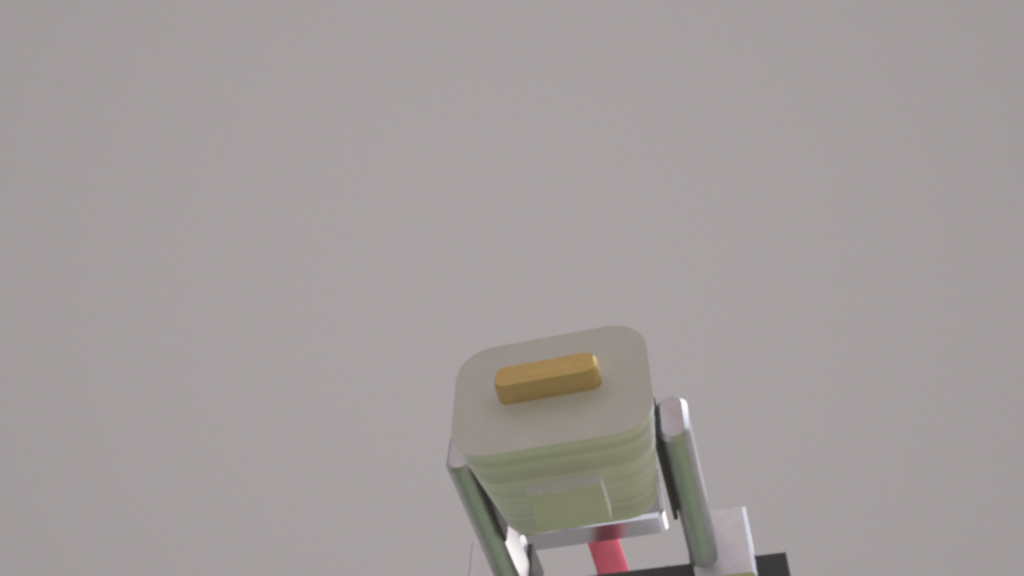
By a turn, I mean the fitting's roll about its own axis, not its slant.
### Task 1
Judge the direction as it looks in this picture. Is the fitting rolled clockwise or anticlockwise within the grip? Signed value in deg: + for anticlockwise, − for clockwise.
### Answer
2
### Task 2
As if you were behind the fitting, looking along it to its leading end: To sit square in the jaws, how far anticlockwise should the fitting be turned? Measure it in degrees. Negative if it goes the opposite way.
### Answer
2
